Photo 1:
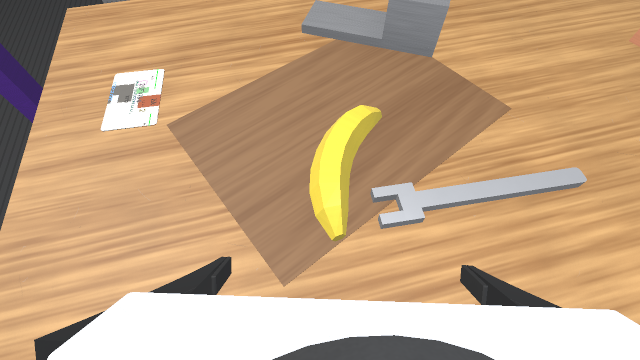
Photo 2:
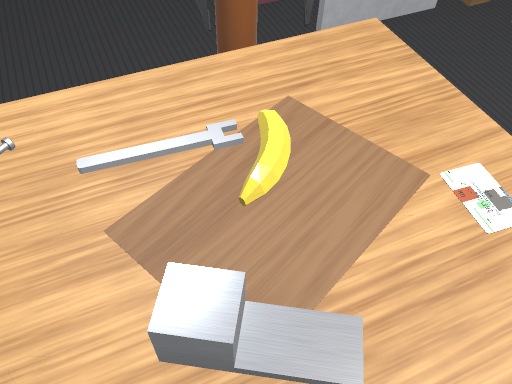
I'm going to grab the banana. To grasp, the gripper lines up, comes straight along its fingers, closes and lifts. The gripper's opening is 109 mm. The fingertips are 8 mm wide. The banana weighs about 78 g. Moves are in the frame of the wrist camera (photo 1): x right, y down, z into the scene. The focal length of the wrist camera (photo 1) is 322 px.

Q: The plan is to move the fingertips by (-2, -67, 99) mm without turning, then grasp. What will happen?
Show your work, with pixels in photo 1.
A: Open fingertips: (263, 146) and (402, 150)
Their height above the table: 42 mm
Way in: clear.
Between the pads: nothing. They close 13 mm short of it.
Answer: The fingers miss it, and close on air.
